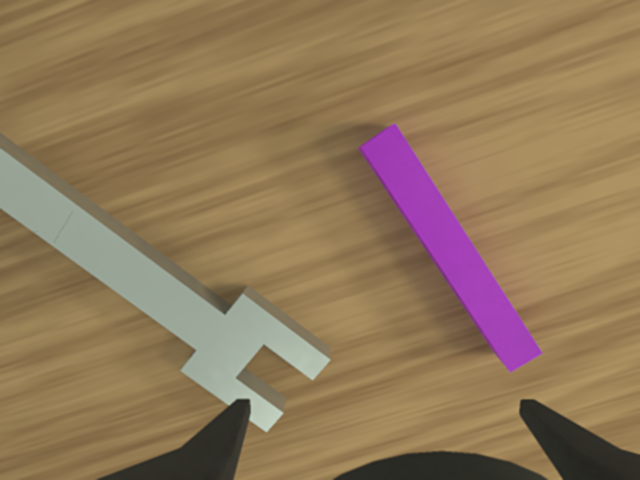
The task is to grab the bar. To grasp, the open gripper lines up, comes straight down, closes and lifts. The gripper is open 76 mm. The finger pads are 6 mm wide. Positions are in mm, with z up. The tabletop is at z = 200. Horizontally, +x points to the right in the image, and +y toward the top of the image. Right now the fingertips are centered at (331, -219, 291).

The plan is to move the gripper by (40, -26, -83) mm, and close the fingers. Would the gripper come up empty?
Yes

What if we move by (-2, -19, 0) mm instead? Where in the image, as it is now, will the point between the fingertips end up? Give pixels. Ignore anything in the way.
(374, 464)

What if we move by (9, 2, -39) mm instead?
(394, 339)
